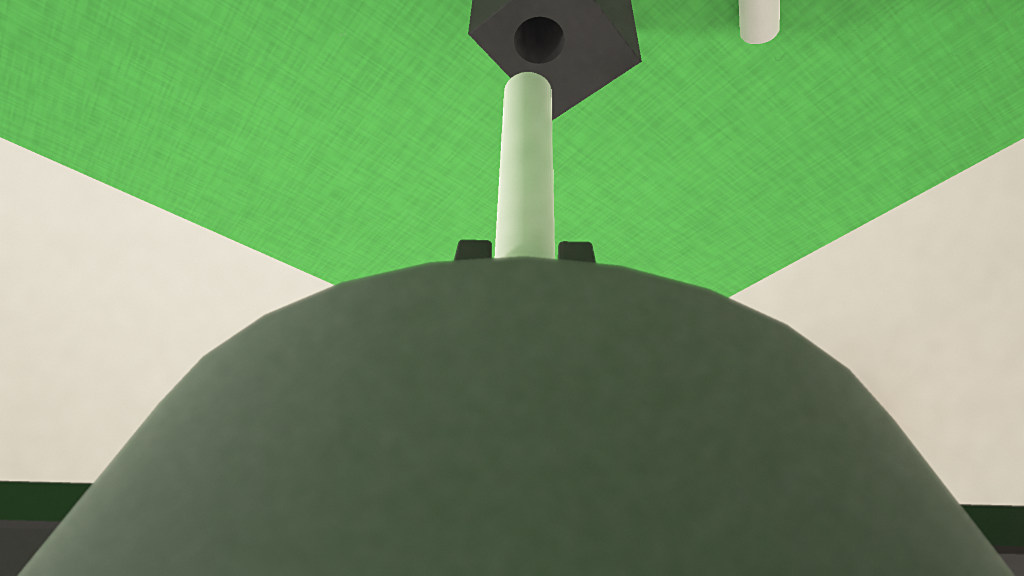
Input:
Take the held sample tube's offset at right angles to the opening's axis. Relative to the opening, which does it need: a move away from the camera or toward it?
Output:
toward
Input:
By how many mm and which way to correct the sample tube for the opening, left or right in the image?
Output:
2.7 mm right
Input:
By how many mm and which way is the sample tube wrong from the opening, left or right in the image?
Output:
2.7 mm left
